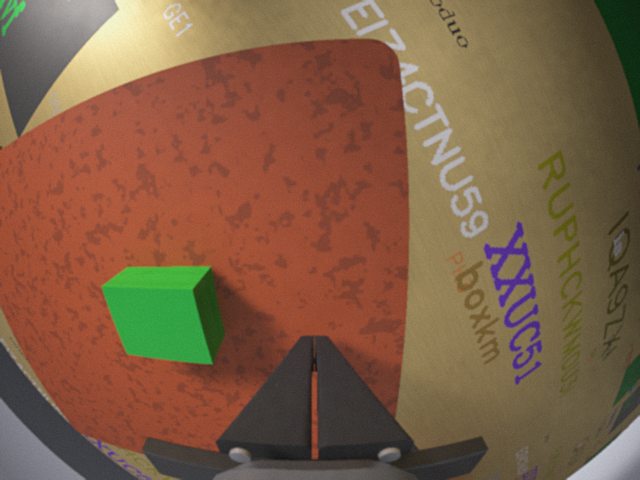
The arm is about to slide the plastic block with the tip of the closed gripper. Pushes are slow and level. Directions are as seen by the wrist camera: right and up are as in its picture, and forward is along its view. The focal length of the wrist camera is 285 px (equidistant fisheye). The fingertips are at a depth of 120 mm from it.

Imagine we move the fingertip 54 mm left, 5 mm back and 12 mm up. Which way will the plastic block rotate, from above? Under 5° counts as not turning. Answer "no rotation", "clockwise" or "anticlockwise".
no rotation
